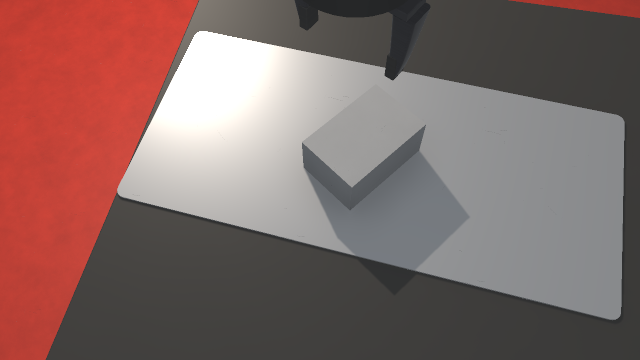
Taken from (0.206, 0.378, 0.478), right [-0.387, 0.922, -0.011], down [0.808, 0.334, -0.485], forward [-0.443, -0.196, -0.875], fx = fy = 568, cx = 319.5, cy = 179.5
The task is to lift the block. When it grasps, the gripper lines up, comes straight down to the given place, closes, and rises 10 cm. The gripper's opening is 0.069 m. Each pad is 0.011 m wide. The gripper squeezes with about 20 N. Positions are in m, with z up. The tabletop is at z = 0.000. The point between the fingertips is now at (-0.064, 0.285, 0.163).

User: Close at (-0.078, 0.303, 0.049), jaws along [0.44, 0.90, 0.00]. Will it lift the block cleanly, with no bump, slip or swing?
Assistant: No.
